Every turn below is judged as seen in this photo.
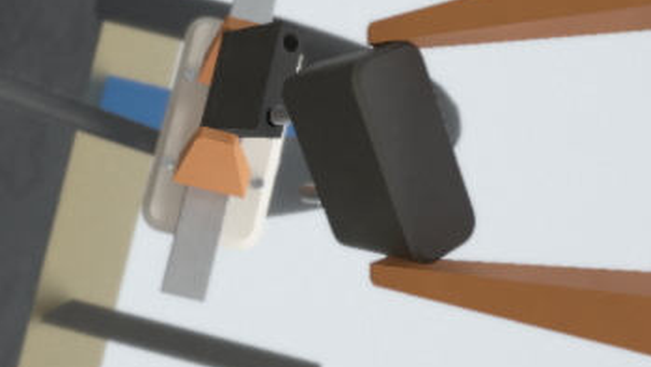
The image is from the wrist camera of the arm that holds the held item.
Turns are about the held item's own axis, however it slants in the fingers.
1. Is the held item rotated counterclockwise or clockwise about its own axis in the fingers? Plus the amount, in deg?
Counterclockwise, 22°

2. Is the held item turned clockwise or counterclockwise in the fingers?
Counterclockwise

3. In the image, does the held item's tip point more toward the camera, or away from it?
Away
